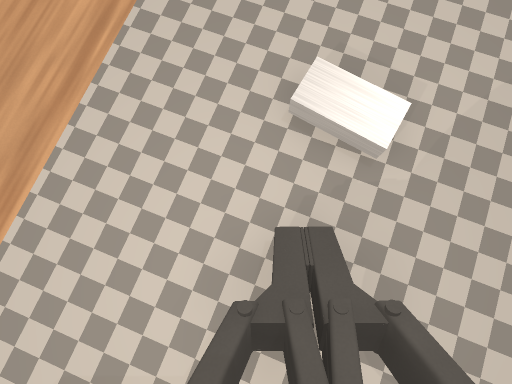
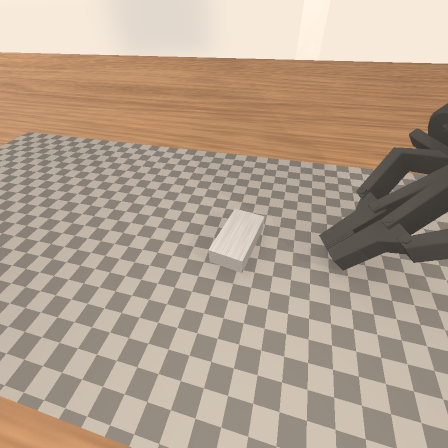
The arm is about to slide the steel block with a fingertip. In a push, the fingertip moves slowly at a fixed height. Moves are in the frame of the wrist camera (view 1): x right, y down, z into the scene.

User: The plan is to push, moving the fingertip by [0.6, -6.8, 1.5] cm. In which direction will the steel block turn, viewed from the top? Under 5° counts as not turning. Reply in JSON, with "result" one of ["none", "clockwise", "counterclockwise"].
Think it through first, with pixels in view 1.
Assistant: The push goes from [302, 241] to [310, 85].
In view 1, it goes mostly up.
The center of mass is at [346, 107].
The push's line passes left of the center of mass.
Pushing up, left of the center of mass, turns it clockwise.
Answer: {"result": "clockwise"}

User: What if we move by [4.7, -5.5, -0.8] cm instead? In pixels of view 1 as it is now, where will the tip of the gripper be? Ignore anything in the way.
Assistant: [429, 98]
